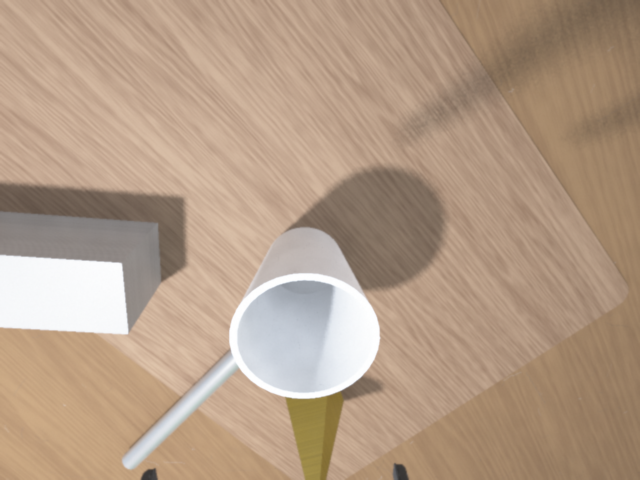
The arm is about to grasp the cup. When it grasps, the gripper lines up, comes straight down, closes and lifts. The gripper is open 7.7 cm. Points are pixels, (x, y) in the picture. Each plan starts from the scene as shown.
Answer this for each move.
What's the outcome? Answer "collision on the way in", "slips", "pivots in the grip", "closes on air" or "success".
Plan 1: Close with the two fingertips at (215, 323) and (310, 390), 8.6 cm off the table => slips
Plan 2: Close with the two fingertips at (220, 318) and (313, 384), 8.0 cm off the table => slips
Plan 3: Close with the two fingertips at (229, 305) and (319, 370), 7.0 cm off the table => slips
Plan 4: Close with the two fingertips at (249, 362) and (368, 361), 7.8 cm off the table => slips
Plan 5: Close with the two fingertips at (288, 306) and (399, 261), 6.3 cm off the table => success
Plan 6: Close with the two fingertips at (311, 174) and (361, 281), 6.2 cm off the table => collision on the way in
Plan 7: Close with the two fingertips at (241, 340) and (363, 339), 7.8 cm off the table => collision on the way in
